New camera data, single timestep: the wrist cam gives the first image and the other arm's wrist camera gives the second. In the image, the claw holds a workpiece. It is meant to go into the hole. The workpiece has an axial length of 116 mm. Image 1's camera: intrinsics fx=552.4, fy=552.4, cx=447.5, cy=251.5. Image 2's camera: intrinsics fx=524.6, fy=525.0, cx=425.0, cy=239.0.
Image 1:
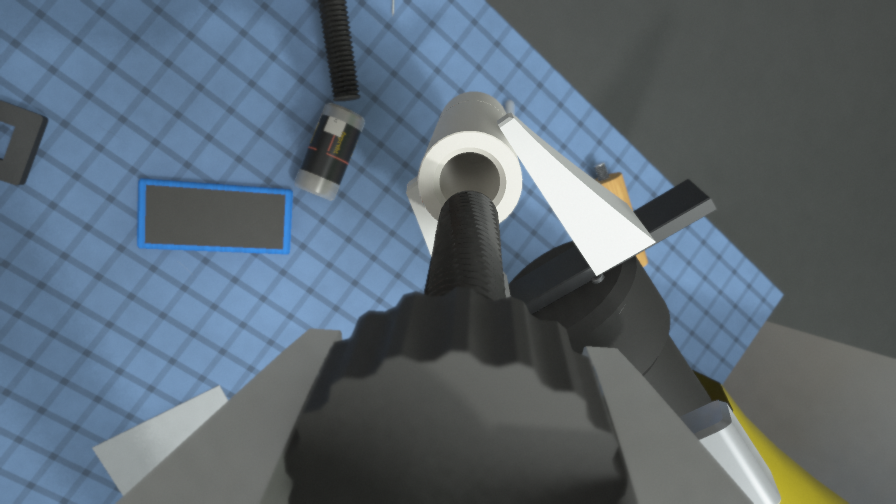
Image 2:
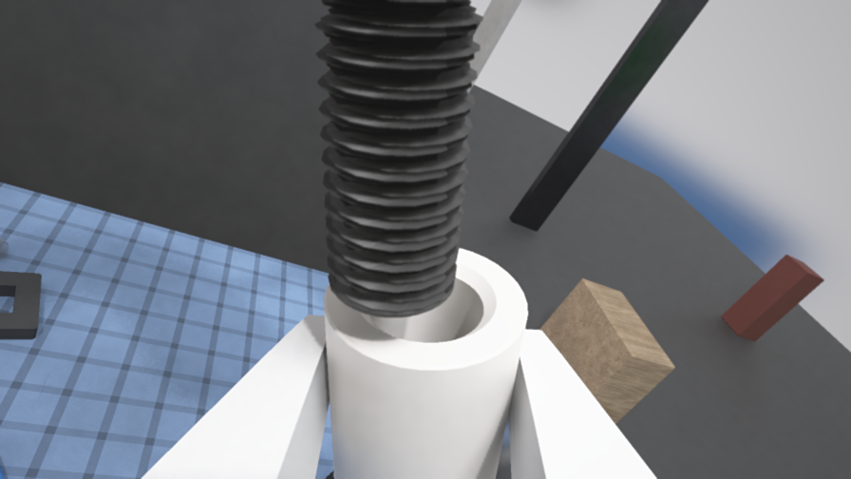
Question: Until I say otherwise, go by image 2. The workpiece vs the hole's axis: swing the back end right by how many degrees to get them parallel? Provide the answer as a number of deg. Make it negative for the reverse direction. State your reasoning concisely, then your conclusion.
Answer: Tip at [392, 280]
30 mm back along its center line: [397, 86]
If it were straight, that would be at [397, 86]
The difference has a component of 0.0 px right
At about 7.94 px/mm, that's 0.0 / 7.94 = 0.0 mm
Its back end leans asin(0.0 / 30) = 0° that way
Final answer: 0

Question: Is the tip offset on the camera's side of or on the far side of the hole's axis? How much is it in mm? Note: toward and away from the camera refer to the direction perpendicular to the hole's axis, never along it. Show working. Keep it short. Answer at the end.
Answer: Image 2: tip at [392, 280], hole at [426, 294]
Image 1: tip at [469, 217], hole at [469, 183]
Let g be the gap along the axis, d the offset away from image 2's camera, and s the offset to the right in image 2
s ≈ -5.6 mm
In image 2 it looks 1.8 mm out along the axis: 0.8 g + 0.6 d + 0.02 s = 1.8
In image 1 it looks 11.2 mm out along the axis: 0.28 g - 0.73 d - 0.63 s = 11.2
Solving: g = 8.0 mm, d = -7.4 mm
Final answer: Camera's side, 7.4 mm

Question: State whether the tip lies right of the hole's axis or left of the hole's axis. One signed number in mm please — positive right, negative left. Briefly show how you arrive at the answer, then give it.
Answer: Tip at [392, 280], hole at [426, 294]
Gap along the axis ≈ 8.1 mm
Pushed straight in, it lands at [391, 320]
Its miss has a component of 33.2 px left
Scale that way ≈ 5.89 px/mm
Offset = 33.2 / 5.89 = 5.6 mm
Final answer: -5.6
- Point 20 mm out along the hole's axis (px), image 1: [468, 201]
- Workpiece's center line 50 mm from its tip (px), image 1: [464, 285]
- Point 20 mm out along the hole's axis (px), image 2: [433, 192]
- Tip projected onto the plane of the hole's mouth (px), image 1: [469, 209]
